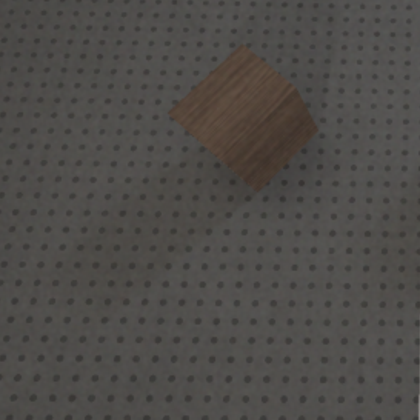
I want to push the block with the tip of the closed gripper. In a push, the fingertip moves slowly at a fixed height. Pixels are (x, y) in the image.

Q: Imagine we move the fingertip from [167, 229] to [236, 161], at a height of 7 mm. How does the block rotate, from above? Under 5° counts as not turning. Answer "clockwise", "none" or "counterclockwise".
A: none
